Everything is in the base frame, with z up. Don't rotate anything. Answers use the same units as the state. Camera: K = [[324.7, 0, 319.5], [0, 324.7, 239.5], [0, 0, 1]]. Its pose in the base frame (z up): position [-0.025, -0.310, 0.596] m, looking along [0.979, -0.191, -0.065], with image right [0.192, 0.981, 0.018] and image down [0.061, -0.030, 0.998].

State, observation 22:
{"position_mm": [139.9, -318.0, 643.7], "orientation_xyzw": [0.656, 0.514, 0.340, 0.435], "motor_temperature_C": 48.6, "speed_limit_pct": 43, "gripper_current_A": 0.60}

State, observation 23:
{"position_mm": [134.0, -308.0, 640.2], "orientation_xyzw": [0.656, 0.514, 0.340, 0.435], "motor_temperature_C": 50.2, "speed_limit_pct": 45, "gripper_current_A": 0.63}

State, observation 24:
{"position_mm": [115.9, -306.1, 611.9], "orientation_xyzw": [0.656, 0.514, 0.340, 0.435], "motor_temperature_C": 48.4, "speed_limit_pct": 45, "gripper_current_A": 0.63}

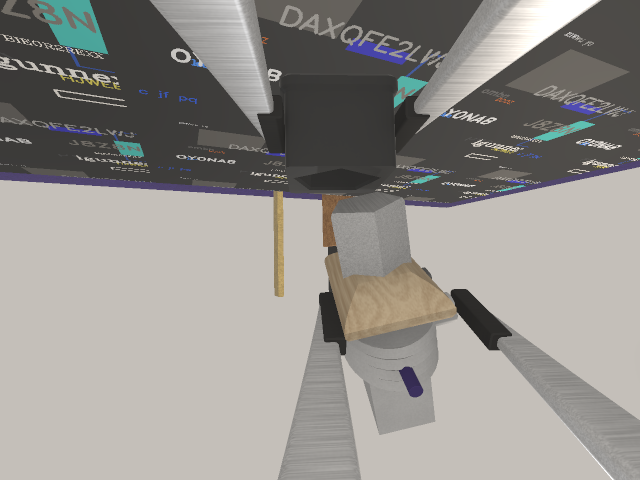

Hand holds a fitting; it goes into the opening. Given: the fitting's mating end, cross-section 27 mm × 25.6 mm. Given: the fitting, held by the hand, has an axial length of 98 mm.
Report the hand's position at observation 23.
[134.0, -308.0, 640.2]
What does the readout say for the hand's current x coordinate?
115.9 mm
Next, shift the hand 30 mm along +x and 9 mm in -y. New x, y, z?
[145.9, -315.1, 611.9]
